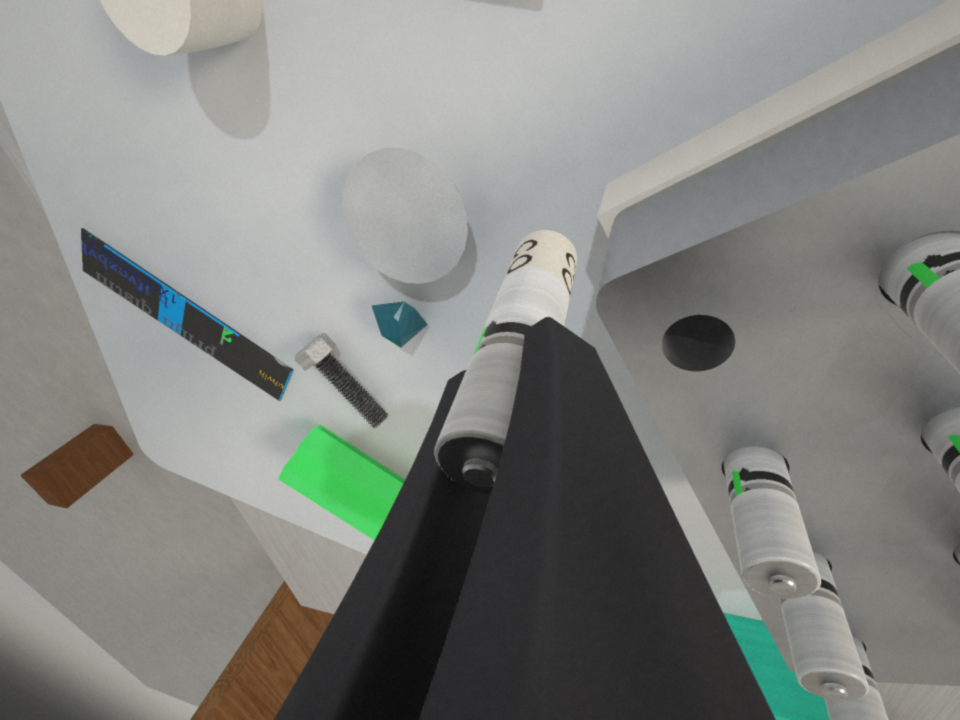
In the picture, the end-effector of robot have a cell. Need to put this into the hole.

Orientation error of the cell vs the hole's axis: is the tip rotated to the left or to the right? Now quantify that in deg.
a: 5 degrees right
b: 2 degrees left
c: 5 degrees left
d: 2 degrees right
b

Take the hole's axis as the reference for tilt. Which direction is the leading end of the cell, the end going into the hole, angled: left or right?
left

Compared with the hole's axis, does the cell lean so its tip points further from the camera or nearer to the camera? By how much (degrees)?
nearer, 7 degrees

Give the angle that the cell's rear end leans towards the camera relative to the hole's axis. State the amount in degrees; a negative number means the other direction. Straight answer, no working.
-7

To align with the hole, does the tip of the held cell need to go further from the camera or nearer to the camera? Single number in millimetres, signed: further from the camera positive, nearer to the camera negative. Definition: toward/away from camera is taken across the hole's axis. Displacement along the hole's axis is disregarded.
14.7

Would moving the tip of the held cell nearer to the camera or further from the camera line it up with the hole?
further
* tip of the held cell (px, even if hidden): (546, 257)
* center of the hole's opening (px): (697, 344)
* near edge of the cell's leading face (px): (545, 230)
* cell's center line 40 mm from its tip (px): (491, 437)
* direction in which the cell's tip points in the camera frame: [0.26, -0.64, 0.72]

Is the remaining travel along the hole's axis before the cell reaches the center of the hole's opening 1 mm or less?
yes
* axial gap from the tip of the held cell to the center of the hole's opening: 0.7 mm
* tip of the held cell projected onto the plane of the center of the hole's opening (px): (546, 256)
